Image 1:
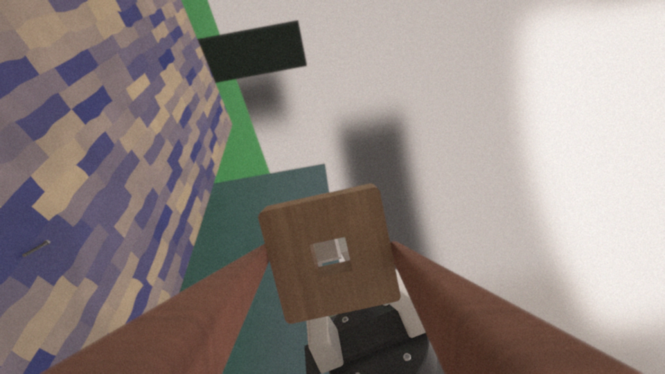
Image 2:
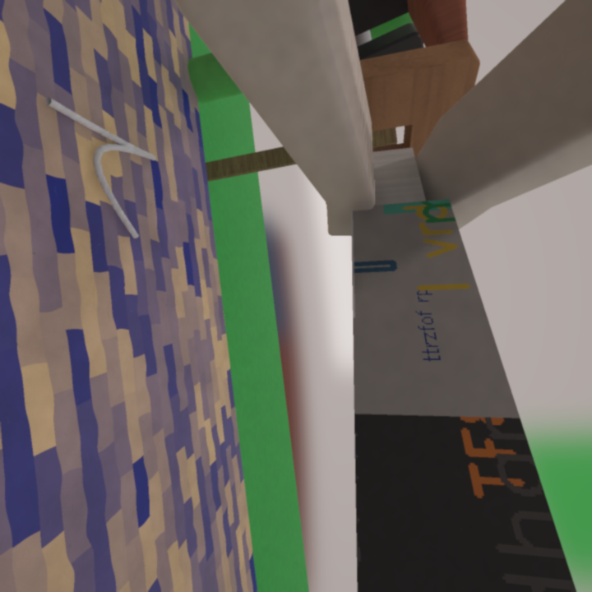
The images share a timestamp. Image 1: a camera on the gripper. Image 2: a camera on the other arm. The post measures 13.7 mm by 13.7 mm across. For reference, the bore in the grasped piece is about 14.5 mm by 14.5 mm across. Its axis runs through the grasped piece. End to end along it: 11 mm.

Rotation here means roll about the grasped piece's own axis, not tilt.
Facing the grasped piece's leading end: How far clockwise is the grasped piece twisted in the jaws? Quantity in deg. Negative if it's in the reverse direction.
11.6
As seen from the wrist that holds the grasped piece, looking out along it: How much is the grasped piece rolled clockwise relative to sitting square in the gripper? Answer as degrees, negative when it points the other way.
-11.6
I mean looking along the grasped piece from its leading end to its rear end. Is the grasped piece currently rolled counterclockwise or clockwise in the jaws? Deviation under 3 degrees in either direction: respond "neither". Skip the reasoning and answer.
clockwise
